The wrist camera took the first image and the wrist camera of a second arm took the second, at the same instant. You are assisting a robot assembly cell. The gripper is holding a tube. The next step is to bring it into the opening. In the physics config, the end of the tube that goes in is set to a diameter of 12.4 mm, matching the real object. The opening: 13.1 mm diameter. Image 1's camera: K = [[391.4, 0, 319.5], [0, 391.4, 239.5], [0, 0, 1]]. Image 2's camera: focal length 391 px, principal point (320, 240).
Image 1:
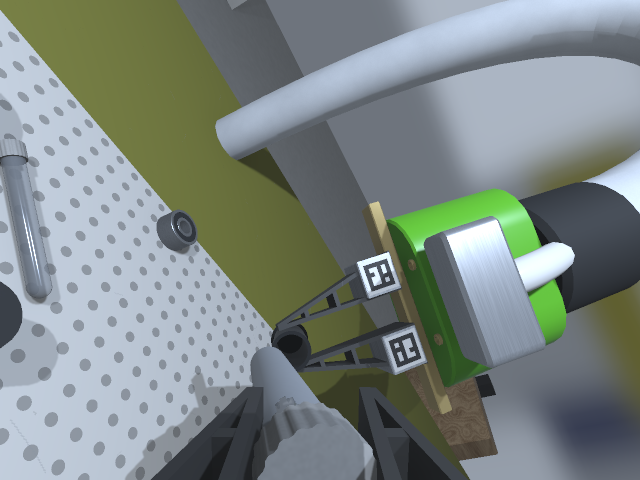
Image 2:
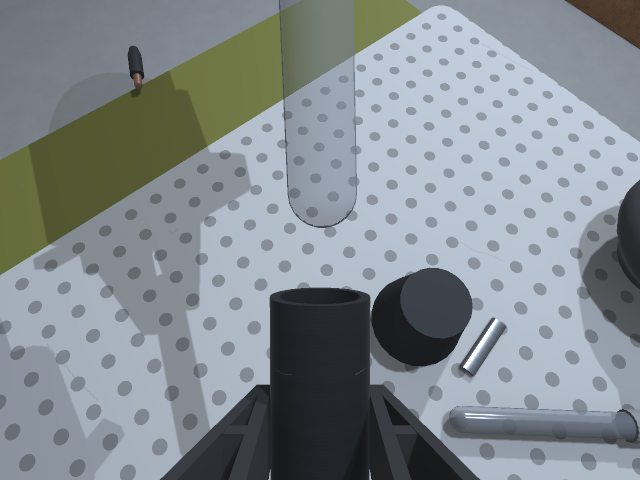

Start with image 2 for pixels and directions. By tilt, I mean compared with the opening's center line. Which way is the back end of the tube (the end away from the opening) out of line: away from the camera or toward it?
Toward it
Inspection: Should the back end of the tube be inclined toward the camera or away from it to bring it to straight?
The back end should be inclined 6° away from the camera.
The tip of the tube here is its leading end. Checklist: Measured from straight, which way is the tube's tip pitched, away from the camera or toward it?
The tip is pitched 6° away from the camera.
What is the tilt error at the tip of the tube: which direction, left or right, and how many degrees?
Right, 2°
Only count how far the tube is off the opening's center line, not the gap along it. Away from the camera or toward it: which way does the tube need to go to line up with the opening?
toward
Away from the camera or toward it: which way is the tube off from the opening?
away
